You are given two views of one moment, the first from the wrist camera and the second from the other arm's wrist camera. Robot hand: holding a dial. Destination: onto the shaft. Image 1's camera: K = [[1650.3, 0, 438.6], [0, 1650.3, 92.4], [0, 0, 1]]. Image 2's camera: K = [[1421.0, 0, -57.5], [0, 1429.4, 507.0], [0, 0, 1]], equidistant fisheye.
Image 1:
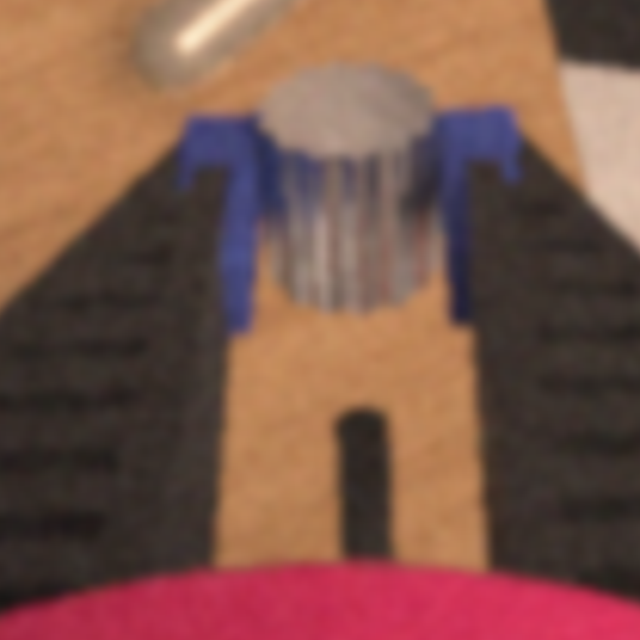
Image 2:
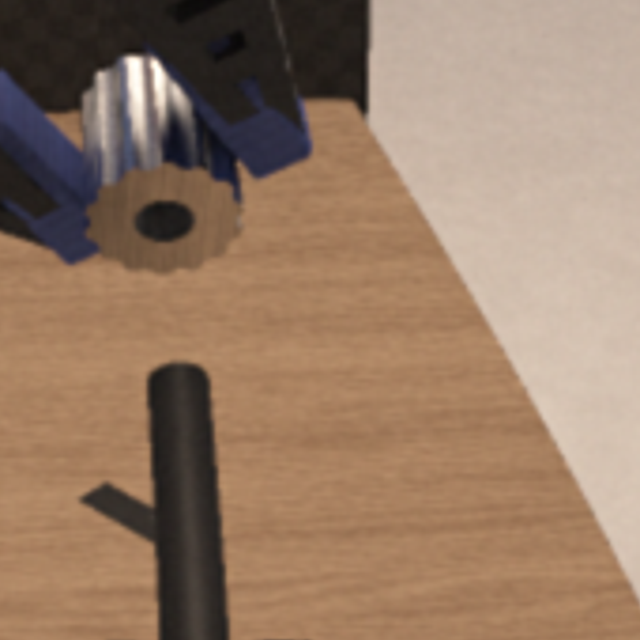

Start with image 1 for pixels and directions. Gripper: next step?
It's lined up and straight, so slide it straight on.
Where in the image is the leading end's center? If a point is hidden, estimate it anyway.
(354, 261)
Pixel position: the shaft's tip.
(362, 424)
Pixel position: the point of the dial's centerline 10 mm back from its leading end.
(350, 172)
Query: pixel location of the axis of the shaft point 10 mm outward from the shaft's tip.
(359, 346)
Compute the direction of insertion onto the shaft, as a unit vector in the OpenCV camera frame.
[0.01, 0.86, 0.52]
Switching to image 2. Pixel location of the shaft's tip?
(178, 381)
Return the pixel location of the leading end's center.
(164, 221)
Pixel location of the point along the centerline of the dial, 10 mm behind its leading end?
(158, 152)
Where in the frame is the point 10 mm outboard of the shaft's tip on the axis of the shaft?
(171, 297)
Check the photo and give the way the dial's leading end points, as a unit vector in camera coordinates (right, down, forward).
[-0.04, 0.85, -0.53]
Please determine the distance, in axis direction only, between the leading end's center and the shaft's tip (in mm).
20
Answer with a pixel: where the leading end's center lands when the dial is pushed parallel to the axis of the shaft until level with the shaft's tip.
(177, 382)
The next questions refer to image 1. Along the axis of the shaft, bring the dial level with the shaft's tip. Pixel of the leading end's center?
(361, 423)
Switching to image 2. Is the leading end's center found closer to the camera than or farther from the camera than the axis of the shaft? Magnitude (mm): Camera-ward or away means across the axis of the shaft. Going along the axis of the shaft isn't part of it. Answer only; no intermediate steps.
0 mm
